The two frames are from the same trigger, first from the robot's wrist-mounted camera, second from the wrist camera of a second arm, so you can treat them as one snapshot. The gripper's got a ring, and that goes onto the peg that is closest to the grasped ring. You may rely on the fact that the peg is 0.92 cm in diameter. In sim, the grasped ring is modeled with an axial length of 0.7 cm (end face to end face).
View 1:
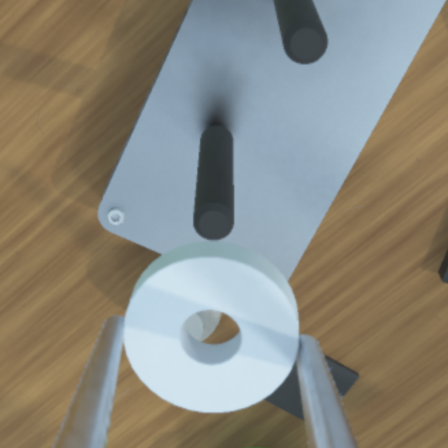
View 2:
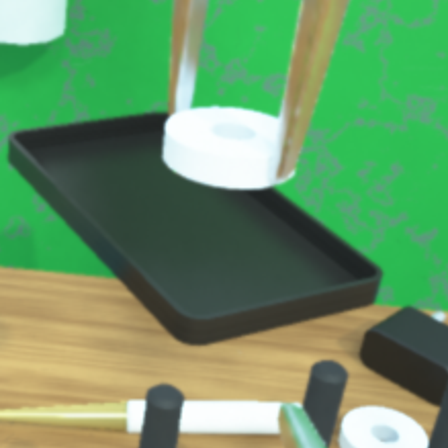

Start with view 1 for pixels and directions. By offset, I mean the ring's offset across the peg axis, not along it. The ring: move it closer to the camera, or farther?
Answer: Farther
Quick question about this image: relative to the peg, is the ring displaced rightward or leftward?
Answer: It's displaced rightward.
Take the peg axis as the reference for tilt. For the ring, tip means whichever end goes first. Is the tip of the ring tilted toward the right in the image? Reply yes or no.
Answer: yes
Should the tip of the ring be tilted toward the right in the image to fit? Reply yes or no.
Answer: no
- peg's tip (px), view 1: (213, 224)
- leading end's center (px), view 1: (213, 318)
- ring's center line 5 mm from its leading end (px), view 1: (211, 332)
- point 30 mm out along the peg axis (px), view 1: (210, 285)
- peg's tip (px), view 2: (166, 391)
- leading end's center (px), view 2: (228, 161)
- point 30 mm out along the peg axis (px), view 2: (182, 284)
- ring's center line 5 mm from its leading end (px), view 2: (231, 139)
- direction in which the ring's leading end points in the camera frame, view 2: [-0.05, 0.86, 0.50]
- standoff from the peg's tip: 58 mm
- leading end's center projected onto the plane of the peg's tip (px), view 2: (191, 380)
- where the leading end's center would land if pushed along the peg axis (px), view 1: (217, 189)
